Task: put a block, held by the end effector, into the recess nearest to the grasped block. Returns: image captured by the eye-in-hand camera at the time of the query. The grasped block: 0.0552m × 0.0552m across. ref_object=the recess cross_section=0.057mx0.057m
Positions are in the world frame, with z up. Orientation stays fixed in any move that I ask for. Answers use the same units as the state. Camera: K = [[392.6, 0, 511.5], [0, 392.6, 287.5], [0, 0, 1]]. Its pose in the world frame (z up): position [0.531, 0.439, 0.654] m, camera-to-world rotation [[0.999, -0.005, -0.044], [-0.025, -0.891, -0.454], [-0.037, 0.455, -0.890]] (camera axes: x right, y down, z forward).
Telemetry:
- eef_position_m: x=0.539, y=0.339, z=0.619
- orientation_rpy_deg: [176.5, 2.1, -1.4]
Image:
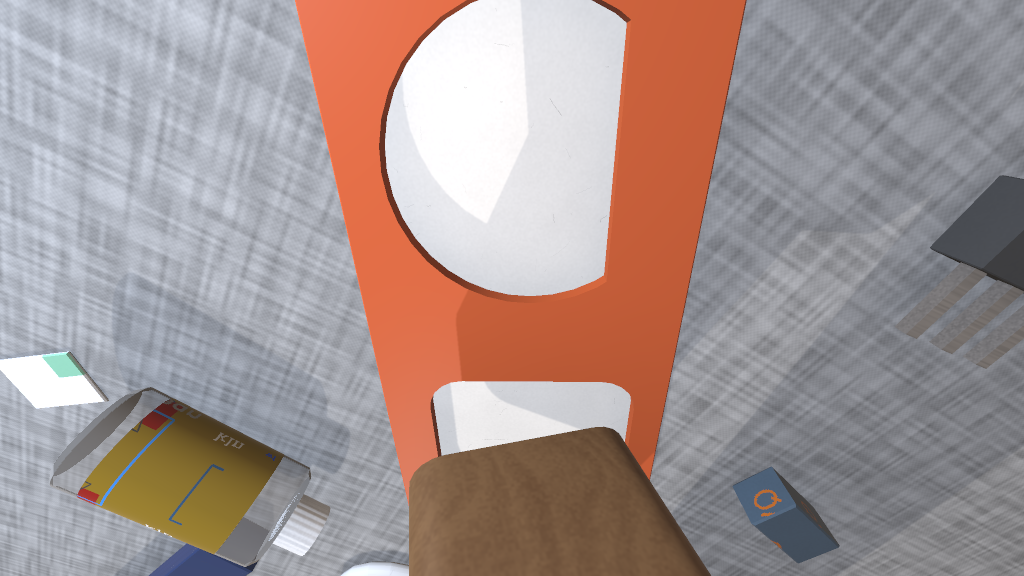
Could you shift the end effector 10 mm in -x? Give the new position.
x=0.529, y=0.339, z=0.619
